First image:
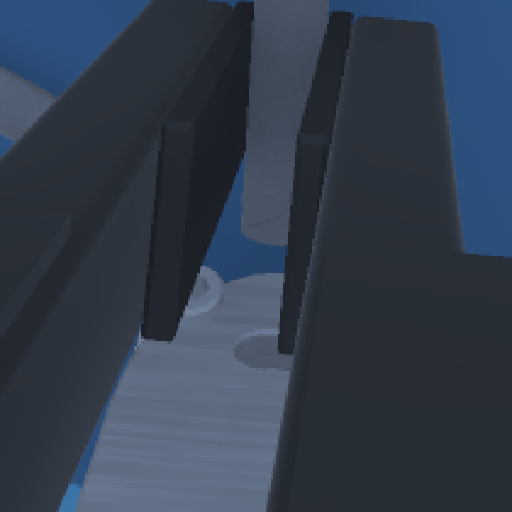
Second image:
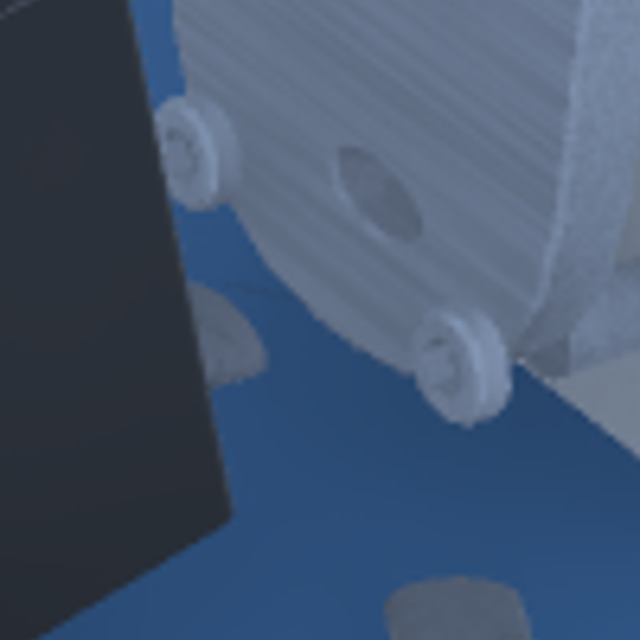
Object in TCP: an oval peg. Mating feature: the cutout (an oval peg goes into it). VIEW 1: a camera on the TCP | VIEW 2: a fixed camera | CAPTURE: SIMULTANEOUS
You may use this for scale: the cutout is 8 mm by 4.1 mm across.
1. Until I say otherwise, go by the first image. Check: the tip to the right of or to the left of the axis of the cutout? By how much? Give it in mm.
0 mm
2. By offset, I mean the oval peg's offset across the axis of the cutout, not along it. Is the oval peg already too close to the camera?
No
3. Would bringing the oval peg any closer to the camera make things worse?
No
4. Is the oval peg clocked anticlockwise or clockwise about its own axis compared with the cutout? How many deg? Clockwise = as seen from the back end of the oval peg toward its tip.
1° clockwise
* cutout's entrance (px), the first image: (272, 349)
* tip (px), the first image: (276, 231)
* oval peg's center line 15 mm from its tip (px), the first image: (284, 110)
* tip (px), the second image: (226, 329)
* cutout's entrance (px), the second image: (375, 197)
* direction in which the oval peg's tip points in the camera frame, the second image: [0.78, -0.29, 0.55]
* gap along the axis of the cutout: 10 mm
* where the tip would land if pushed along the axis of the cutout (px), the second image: (377, 280)
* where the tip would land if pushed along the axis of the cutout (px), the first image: (270, 309)
